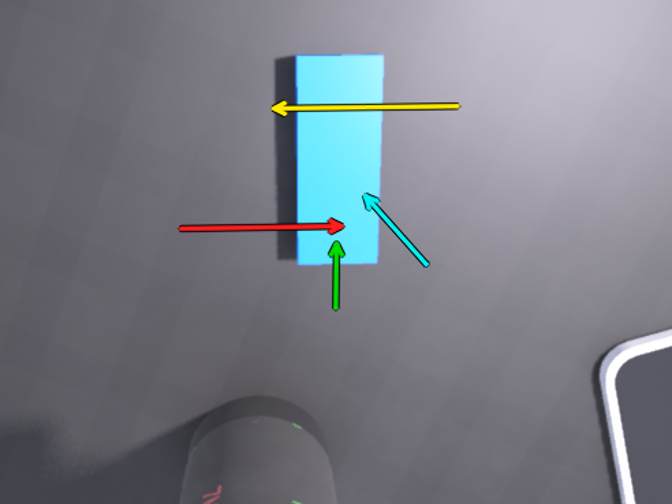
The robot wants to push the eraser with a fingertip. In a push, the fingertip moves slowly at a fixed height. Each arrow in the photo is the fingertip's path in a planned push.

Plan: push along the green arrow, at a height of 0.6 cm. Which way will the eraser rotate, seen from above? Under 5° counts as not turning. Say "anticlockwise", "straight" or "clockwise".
straight
